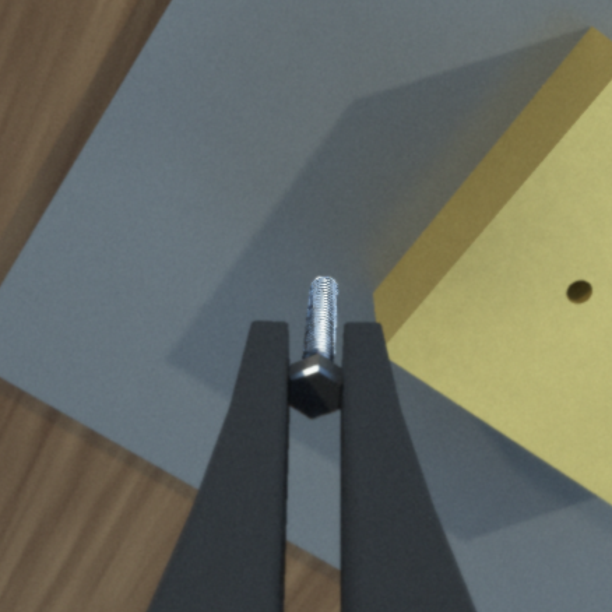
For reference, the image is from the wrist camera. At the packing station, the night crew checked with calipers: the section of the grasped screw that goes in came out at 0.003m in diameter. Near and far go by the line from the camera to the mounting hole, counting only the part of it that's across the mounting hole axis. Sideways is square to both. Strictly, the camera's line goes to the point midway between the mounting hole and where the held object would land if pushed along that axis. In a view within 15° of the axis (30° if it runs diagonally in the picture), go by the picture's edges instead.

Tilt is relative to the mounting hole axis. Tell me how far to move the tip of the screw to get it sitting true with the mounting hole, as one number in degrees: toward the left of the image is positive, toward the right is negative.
2°
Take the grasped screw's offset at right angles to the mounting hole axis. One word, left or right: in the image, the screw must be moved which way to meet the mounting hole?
right
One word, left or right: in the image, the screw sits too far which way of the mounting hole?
left
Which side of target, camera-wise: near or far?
Near.
